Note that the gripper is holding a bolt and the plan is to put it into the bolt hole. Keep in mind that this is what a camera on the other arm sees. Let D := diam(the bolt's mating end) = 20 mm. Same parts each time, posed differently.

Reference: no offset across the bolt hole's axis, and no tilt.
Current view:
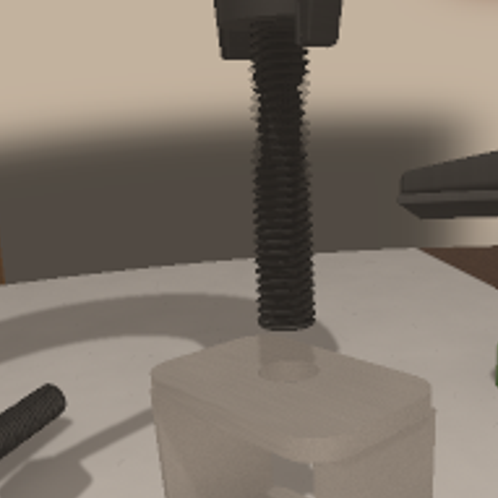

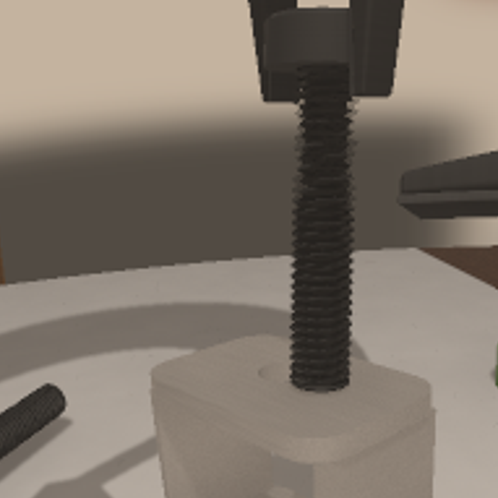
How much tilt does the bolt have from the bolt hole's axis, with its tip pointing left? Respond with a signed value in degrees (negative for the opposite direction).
+2.5
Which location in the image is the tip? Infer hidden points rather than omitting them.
x=319, y=382

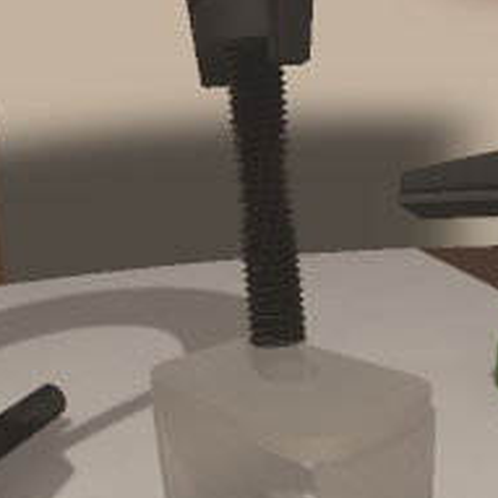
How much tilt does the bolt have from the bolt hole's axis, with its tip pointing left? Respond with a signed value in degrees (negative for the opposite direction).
-3.0
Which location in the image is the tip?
x=278, y=341

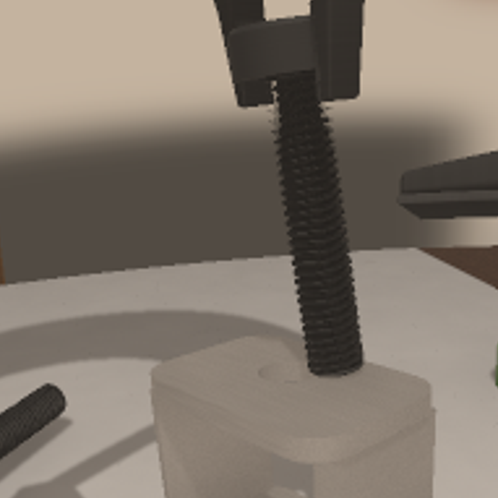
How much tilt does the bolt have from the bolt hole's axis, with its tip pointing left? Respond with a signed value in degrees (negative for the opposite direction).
-6.7
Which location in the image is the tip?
x=336, y=366

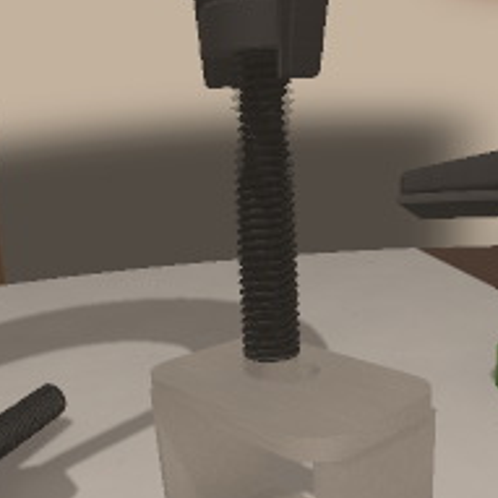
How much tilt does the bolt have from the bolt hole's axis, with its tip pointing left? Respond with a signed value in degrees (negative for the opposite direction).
0.0
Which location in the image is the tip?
x=272, y=353

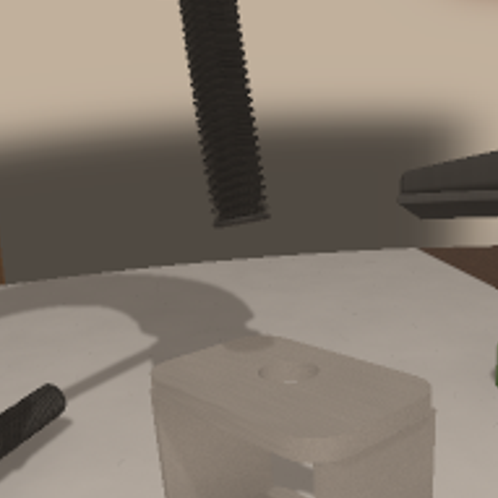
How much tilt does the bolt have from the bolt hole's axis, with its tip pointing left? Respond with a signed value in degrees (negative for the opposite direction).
-7.1
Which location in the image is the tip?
x=242, y=223

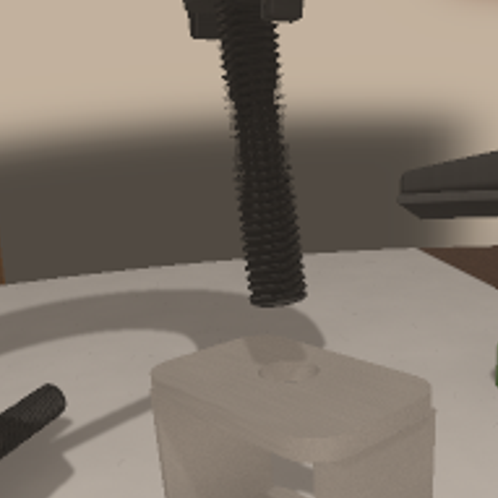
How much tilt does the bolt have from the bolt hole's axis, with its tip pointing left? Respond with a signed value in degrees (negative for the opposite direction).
-4.8
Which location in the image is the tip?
x=278, y=299

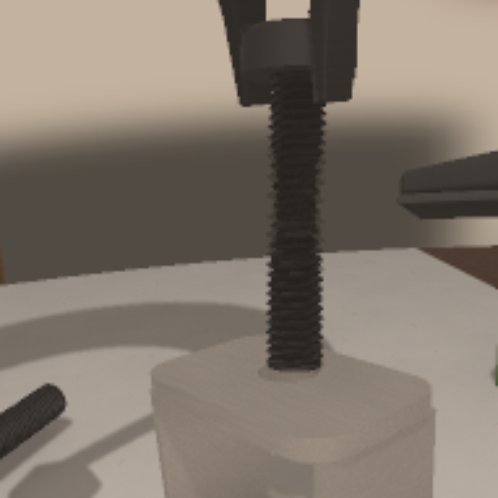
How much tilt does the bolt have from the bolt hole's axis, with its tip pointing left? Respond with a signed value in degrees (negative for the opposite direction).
+2.4
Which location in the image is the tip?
x=294, y=365
